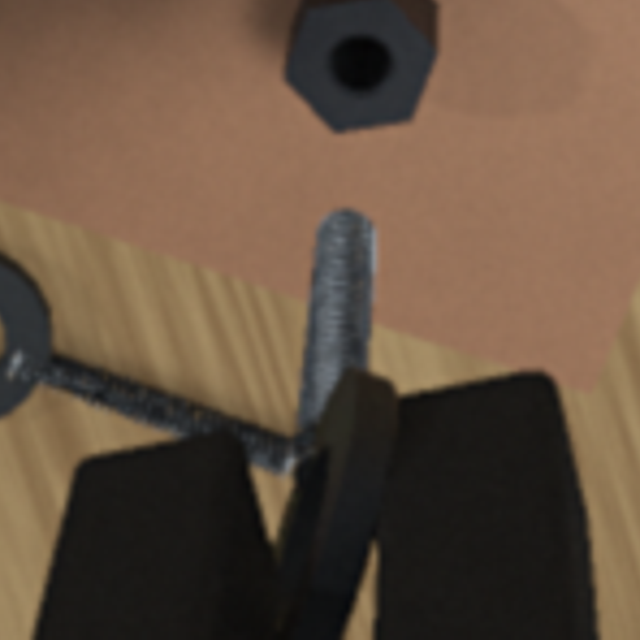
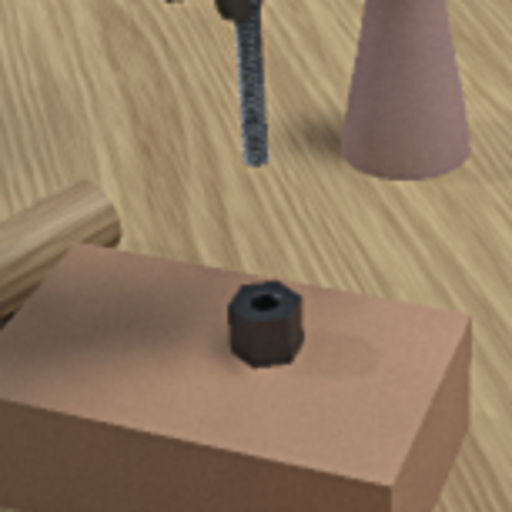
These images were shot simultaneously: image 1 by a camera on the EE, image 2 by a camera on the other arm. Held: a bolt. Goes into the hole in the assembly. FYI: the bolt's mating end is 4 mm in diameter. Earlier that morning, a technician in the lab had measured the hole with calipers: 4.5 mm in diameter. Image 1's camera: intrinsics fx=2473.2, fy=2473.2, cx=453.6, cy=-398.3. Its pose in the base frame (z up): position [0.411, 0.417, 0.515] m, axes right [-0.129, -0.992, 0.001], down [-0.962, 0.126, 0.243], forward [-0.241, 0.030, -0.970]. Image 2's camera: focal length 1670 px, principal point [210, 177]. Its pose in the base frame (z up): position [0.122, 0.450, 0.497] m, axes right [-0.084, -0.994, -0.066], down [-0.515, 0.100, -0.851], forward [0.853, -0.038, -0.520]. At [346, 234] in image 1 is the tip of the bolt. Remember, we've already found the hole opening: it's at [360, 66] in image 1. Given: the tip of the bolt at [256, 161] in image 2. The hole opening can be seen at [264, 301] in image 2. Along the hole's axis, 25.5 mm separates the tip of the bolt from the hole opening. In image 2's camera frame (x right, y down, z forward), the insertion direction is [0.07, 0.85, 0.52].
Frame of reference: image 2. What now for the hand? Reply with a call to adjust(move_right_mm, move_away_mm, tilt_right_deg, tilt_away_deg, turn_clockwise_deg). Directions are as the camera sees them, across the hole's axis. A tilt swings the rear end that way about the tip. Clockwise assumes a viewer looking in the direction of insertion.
adjust(0.0, 0.0, 0, 0, 0)
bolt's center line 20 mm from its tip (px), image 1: [332, 407]
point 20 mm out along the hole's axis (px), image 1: [349, 193]
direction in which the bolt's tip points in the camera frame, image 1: [0.00, -0.24, 0.97]
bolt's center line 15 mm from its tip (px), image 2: [250, 71]
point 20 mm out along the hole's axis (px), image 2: [258, 192]
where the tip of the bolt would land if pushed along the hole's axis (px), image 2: [264, 301]
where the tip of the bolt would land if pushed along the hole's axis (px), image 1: [360, 66]
